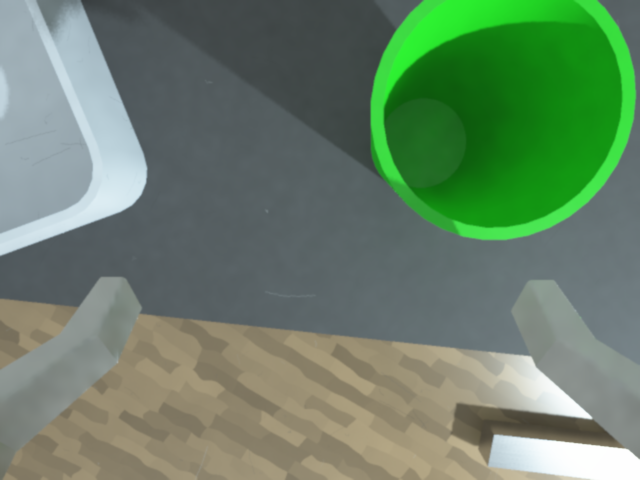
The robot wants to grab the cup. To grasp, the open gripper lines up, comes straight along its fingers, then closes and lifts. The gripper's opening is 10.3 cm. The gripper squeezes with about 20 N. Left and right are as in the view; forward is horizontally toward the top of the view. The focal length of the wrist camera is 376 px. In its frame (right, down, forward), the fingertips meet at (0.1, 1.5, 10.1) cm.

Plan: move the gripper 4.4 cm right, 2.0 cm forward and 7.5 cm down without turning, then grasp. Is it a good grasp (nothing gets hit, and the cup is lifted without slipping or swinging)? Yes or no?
No
